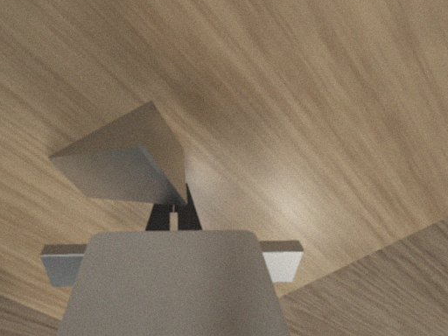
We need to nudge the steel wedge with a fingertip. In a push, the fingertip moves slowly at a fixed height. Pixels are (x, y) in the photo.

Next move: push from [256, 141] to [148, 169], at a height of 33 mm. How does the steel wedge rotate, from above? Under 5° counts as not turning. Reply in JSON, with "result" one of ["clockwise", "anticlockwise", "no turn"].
{"result": "no turn"}
